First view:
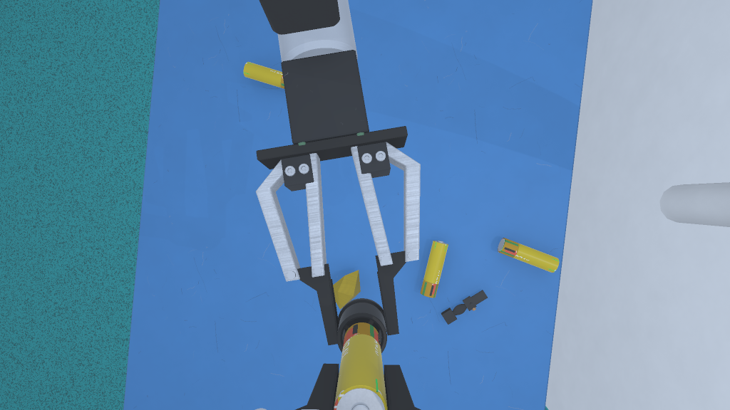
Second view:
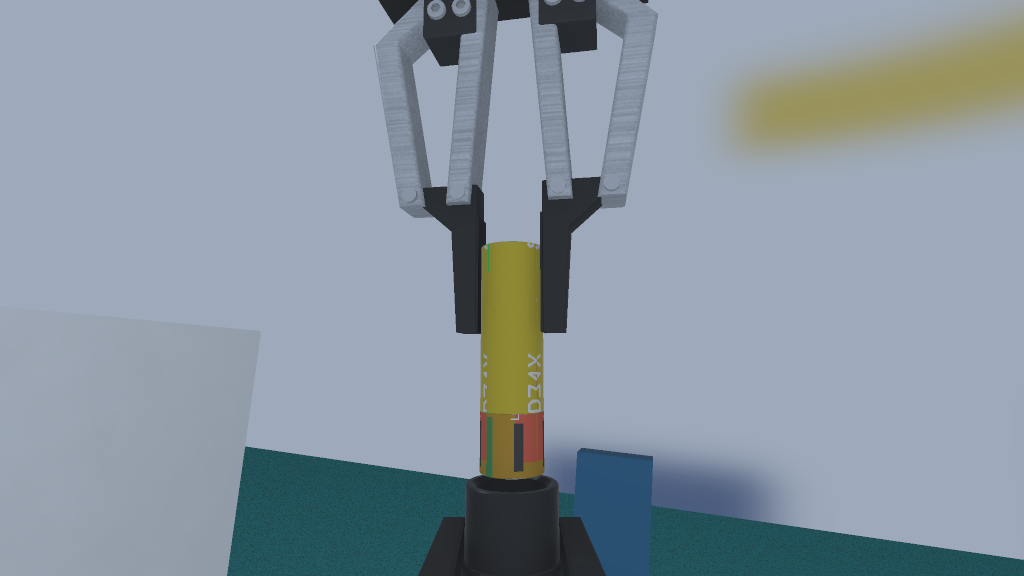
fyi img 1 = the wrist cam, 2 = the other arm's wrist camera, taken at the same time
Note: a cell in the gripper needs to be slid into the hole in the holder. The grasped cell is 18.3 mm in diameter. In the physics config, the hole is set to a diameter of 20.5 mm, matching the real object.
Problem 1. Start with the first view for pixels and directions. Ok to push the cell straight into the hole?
Yes. It's lined up and straight, so slide it straight in.
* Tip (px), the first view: (362, 339)
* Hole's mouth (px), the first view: (362, 338)
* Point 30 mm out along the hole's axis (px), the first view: (361, 363)
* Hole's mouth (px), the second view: (511, 482)
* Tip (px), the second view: (511, 472)
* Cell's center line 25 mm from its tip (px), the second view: (511, 382)
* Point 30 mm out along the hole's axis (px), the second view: (511, 374)
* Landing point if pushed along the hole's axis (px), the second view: (511, 482)
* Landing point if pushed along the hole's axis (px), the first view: (362, 338)
